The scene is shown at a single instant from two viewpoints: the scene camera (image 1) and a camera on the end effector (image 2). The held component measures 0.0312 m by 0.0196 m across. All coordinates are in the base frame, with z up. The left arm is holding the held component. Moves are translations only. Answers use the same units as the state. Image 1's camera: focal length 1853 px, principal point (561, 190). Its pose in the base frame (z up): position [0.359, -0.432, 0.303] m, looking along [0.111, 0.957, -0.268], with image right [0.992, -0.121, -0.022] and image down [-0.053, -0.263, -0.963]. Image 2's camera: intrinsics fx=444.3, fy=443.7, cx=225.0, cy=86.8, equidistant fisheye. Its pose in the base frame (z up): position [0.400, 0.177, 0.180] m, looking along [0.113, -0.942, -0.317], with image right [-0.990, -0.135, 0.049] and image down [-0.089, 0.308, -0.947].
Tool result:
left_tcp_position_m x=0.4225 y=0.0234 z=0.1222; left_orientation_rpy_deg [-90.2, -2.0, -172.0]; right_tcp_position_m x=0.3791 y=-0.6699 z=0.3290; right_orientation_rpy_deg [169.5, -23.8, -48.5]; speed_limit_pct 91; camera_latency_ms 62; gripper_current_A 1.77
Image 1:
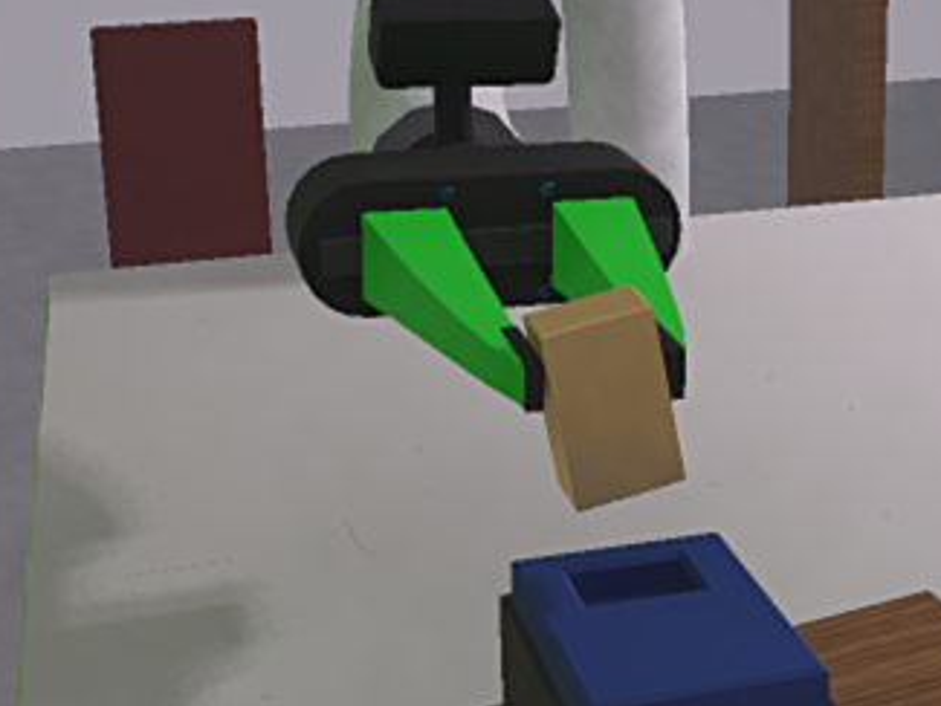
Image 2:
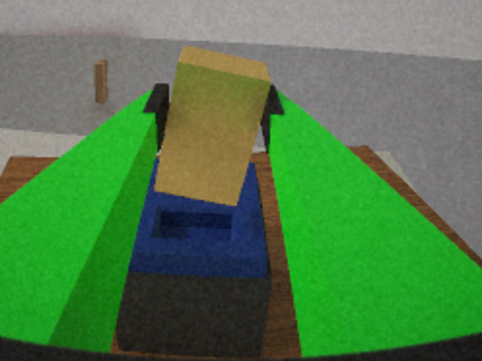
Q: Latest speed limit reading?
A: 91%
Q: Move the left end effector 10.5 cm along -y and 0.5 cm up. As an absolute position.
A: x=0.4225 y=-0.0816 z=0.1272
